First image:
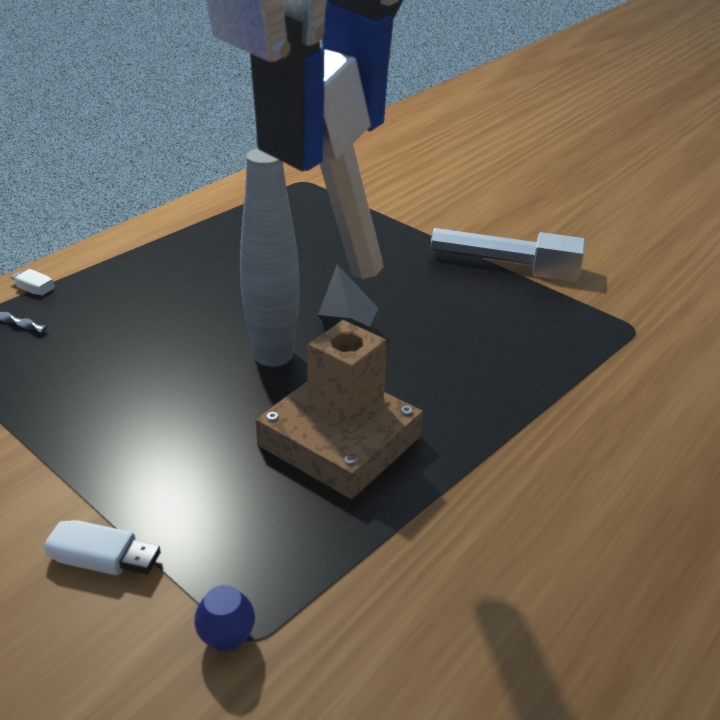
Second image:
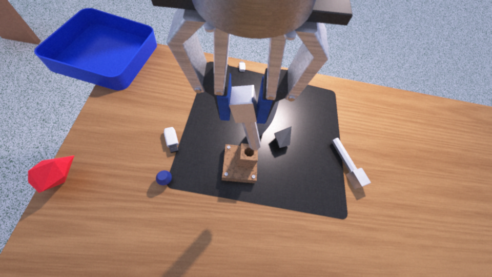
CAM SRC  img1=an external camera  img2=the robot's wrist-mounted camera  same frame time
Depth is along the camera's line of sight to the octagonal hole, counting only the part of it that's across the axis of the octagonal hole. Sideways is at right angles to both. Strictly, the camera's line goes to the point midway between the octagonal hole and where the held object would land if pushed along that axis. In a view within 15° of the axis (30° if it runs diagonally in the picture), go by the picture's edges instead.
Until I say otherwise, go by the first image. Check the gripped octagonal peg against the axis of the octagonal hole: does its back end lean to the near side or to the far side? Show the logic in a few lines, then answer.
If it were straight, the gripped octagonal peg would be seen about 60° from end-on
It's seen about 46° from end-on
Its back end leans 60 - 46 = 14° to the near side, so its lower end points to the far side
Answer: Near side
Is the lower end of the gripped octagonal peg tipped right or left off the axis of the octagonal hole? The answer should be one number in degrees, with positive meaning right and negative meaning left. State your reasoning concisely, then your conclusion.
Lower end at (367, 266)
50 mm back along its center line: (341, 171)
If it were straight, that would be at (370, 151)
The difference has a component of 29.1 px left
At about 2.7 px/mm, that's 29.1 / 2.7 = 10.8 mm
Its back end leans asin(10.8 / 50) = 12° that way, so its lower end points right
Answer: 12
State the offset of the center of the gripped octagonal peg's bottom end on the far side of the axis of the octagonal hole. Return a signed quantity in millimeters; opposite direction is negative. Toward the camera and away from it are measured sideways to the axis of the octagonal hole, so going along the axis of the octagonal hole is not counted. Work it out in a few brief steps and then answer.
The first image: lower end at (367, 266), octagonal hole at (347, 341)
The second image: lower end at (255, 145), octagonal hole at (249, 151)
Let g be the gap along the axis, d the offset away from the first image's camera, and s the offset to the right in the first image
s ≈ 7.6 mm
In the first image it looks 30.7 mm out along the axis: 0.82 g + 0.58 d - 0.01 s = 30.7
In the second image it looks 3.3 mm across the axis (right is positive): 0.54 d + 0.84 s = 3.3
Solving: g = 41.6 mm, d = -5.7 mm
Answer: -5.7
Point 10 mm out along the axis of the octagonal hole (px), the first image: (347, 322)
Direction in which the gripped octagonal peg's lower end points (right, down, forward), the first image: [0.20, 0.62, 0.76]
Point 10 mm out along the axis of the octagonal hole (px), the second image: (250, 149)
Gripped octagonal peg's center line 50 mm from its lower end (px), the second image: (249, 123)
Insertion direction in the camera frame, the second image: [-0.18, 0.46, 0.87]
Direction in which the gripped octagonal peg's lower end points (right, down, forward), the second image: [0.16, 0.49, 0.86]
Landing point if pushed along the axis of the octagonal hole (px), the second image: (249, 158)
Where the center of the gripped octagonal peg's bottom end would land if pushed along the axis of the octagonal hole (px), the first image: (364, 349)
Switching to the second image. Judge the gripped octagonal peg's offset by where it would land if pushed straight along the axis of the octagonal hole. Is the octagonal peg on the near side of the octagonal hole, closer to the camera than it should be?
Yes
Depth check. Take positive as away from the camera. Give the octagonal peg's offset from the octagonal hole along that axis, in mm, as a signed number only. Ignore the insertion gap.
-8.8
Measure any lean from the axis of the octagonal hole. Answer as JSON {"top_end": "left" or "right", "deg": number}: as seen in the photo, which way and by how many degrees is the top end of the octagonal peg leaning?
{"top_end": "left", "deg": 18}
